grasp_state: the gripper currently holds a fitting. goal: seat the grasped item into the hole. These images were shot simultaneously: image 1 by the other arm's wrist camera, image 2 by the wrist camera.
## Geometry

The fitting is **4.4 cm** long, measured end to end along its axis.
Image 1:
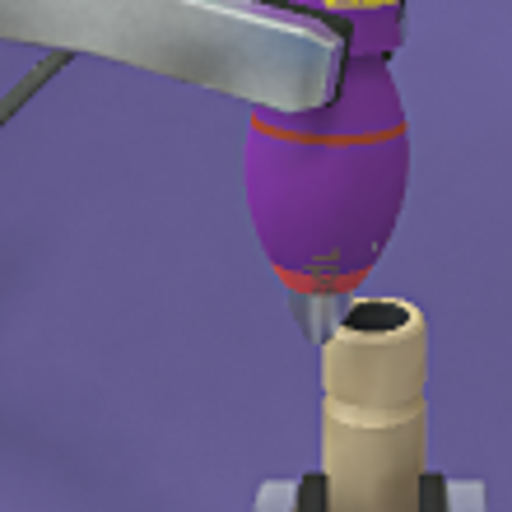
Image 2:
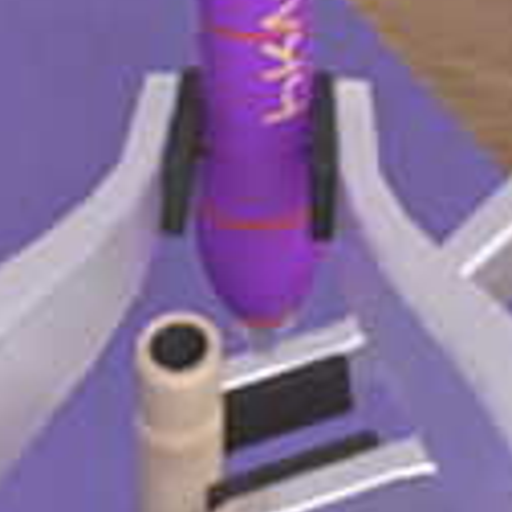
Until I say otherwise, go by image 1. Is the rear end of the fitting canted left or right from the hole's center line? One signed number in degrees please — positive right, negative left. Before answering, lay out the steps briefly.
Tip at (318, 338)
10 mm back along its center line: (324, 214)
If it were straight, that would be at (317, 215)
The difference has a component of 6.8 px right
At about 12.91 px/mm, that's 6.8 / 12.91 = 0.5 mm
Its rear end leans asin(0.5 / 10) = 3° that way, so its tip points left
Answer: 3
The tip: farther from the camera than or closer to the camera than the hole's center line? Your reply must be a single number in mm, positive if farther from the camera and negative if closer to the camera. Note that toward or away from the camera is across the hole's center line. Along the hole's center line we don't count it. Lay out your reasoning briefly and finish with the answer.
Image 1: tip at (318, 338), hole at (373, 316)
Image 2: tip at (264, 348), hole at (178, 345)
Let g be the gap along the axis, d the offset away from image 1's camera, and s the offset to the right in image 1
s ≈ -4.5 mm
In image 1 it looks -1.6 mm out along the axis: 0.91 g + 0.42 d + 0.01 s = -1.6
In image 2 it looks 8.3 mm across the axis (right is positive): -0.97 d - 0.24 s = 8.3
Solving: g = 1.7 mm, d = -7.4 mm
Answer: -7.4
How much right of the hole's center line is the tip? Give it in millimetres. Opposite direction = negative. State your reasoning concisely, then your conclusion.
Tip at (318, 338), hole at (373, 316)
Gap along the axis ≈ 1.7 mm
Pushed straight in, it lands at (318, 359)
Its miss has a component of 55.2 px left
Scale that way ≈ 12.33 px/mm
Offset = 55.2 / 12.33 = 4.5 mm
Answer: -4.5
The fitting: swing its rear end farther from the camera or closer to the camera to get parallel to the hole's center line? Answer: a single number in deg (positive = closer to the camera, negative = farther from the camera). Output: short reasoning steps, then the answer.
If it were straight, the fitting would be seen about 65° from end-on
It's seen about 66° from end-on
Its rear end leans 66 - 65 = 1° farther from the camera, so its tip points closer to the camera
Answer: 1
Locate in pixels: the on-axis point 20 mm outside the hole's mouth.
(373, 84)
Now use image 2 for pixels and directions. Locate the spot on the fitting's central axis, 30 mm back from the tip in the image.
(254, 60)
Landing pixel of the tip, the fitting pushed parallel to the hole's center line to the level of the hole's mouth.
(264, 363)
